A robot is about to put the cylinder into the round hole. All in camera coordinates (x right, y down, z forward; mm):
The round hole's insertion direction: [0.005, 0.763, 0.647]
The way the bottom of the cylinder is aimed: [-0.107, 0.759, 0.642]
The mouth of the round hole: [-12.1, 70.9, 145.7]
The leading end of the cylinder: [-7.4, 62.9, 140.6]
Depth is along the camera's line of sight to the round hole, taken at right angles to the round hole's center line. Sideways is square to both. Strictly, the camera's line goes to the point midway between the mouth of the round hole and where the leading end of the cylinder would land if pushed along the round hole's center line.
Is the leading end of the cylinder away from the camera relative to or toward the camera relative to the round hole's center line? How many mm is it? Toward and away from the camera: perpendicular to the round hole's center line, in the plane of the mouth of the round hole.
Away, 0.5 mm

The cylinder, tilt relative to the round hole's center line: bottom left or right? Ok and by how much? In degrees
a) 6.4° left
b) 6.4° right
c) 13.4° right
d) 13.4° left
a

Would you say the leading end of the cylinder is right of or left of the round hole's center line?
Right
